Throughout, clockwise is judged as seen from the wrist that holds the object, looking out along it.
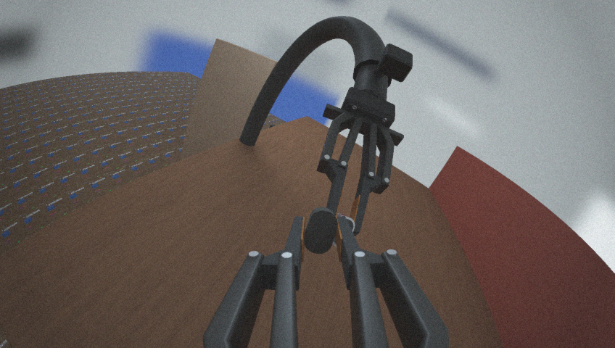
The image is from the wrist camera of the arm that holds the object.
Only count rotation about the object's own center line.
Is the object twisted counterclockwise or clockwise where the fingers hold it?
clockwise
